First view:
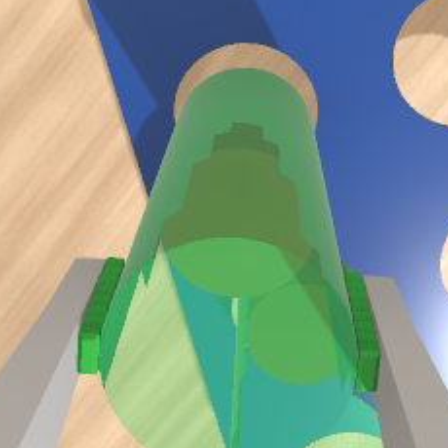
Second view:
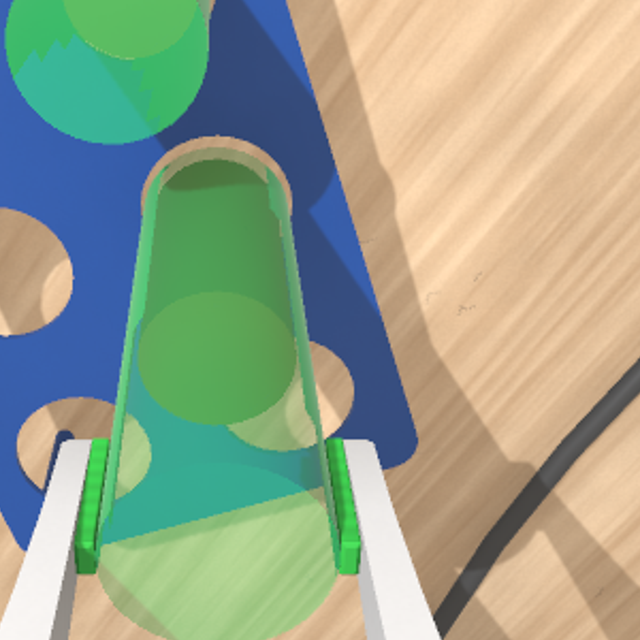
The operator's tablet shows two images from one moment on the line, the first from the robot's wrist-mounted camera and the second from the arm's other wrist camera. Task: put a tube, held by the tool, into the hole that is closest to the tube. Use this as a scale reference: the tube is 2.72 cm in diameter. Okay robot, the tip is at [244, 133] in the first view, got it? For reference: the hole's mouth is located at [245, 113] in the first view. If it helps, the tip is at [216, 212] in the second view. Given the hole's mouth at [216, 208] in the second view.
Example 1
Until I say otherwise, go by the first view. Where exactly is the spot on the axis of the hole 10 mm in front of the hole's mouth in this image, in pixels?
[244, 128]
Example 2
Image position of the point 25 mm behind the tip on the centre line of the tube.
[242, 171]
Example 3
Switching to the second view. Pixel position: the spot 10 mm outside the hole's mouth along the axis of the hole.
[216, 228]
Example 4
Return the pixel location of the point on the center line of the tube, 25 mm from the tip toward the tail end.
[216, 276]
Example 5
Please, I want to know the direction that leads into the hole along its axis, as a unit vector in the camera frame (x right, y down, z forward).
[0.00, -0.42, 0.91]
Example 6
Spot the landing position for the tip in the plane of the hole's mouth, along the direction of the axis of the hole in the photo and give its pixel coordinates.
[216, 198]
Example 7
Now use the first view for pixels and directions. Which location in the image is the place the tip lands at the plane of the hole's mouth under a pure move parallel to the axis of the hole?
[245, 123]
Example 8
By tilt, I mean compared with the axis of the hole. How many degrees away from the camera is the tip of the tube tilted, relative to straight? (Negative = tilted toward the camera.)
3°
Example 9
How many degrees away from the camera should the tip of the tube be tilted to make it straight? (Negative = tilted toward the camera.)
-3°
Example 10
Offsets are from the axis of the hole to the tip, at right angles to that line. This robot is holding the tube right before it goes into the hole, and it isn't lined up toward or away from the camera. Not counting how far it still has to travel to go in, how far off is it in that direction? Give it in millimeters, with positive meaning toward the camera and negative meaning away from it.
-2.0 mm
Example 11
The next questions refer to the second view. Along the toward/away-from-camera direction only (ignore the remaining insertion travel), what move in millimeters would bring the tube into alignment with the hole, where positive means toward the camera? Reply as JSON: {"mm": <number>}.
{"mm": -2.0}
